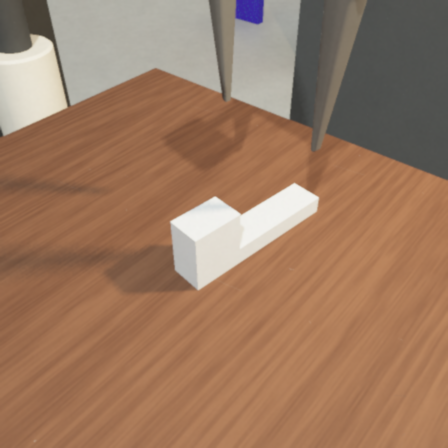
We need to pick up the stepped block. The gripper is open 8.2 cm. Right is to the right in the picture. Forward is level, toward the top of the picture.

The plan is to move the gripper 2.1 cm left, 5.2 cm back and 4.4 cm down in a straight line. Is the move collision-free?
Yes.
